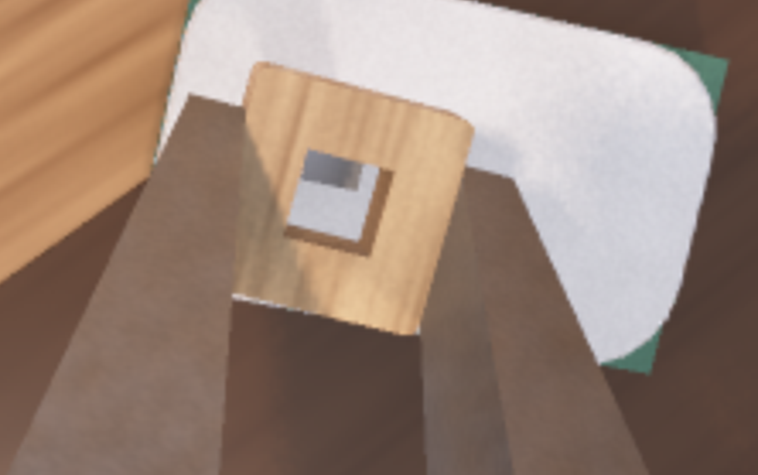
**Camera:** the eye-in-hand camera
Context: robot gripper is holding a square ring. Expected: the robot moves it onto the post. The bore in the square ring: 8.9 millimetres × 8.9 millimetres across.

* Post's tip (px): (335, 156)
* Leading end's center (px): (329, 189)
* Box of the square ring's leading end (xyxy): [196, 57, 460, 317]
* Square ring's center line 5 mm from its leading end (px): (335, 199)
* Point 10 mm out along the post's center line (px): (348, 172)
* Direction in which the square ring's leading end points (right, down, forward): [-0.13, -0.10, 0.99]
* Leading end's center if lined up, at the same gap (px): (351, 176)
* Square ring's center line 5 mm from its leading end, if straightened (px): (335, 199)
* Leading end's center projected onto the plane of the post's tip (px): (314, 168)
